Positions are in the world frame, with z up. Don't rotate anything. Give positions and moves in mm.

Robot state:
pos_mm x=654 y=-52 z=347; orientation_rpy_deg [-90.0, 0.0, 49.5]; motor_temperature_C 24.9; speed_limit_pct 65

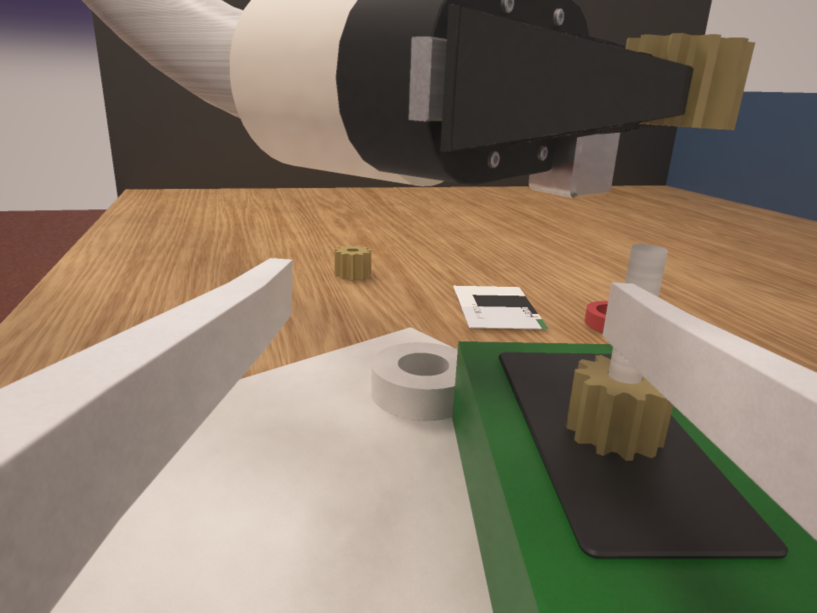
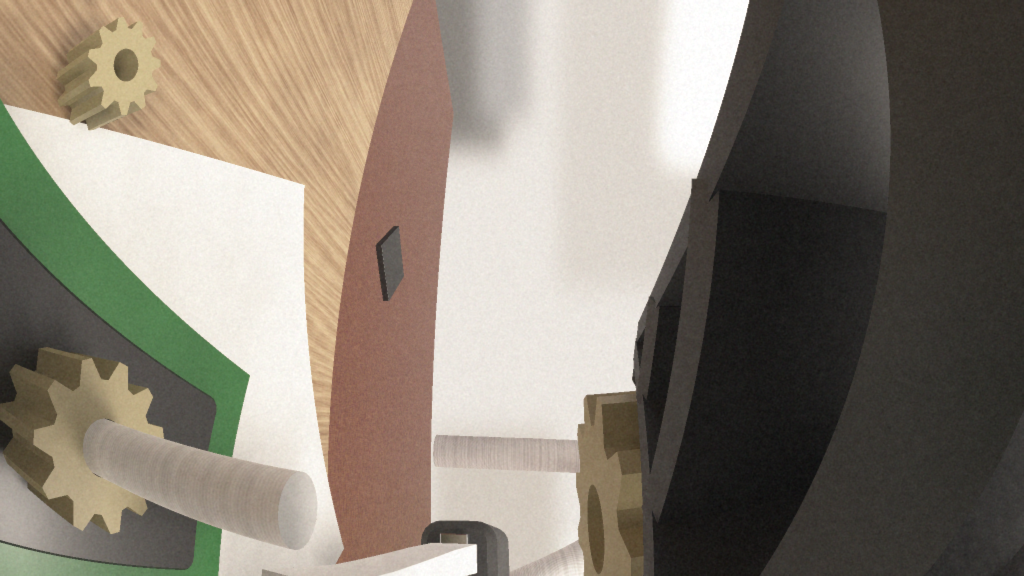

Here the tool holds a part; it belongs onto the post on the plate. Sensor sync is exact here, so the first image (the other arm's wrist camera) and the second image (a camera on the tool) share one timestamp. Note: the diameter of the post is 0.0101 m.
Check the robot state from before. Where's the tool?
x=654 y=-52 z=347
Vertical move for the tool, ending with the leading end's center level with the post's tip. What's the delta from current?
x=0 y=0 z=-35
